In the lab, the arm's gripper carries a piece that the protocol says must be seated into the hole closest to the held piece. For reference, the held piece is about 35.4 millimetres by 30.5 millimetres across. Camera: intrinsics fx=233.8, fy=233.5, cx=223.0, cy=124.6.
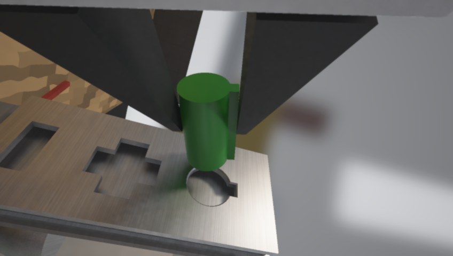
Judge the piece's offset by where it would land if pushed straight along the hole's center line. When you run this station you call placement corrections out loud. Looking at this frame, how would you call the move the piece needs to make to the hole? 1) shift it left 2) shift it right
2

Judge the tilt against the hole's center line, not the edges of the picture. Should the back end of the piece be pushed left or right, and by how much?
Right, 17°

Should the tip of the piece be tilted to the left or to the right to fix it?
The tip should be tilted to the left.

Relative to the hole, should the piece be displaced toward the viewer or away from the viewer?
Toward the viewer
